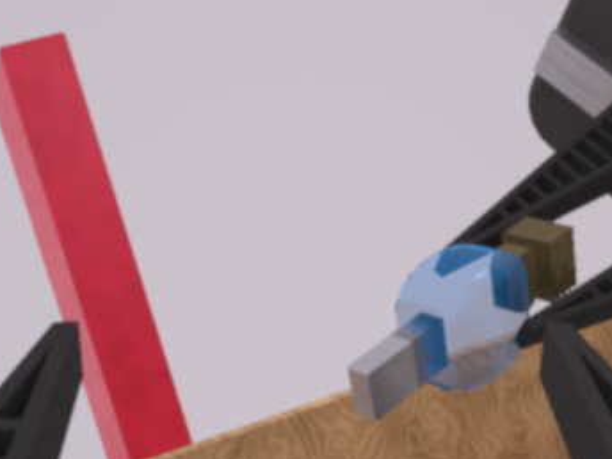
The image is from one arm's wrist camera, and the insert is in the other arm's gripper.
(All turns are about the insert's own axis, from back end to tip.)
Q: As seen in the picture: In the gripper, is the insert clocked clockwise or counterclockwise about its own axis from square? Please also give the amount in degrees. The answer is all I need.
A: counterclockwise, 29°

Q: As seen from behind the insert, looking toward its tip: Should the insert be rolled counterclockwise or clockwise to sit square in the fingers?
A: counterclockwise
